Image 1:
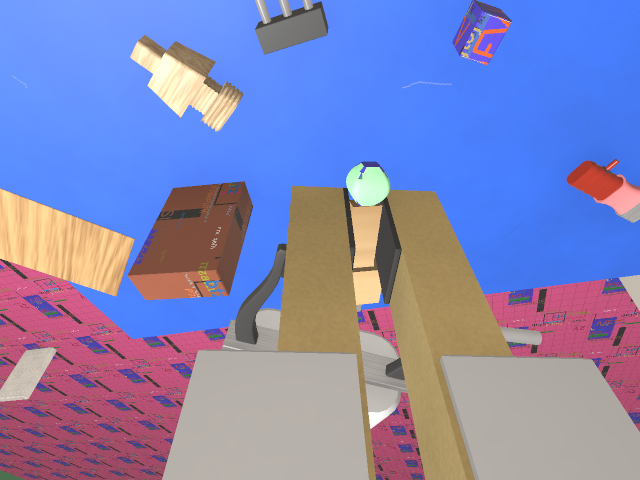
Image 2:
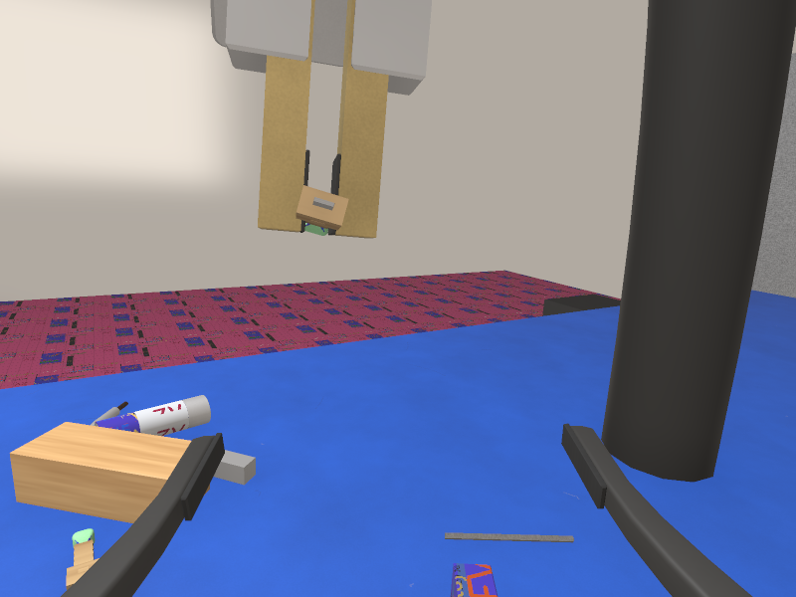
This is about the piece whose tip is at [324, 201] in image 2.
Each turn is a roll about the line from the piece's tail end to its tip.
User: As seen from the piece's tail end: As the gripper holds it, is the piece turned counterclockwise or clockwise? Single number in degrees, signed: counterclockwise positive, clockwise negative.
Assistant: 11.4
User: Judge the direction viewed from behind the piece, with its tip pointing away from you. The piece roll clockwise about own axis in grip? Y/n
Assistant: No
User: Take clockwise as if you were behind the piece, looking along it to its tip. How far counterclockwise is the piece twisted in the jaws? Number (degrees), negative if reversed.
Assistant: 11.4
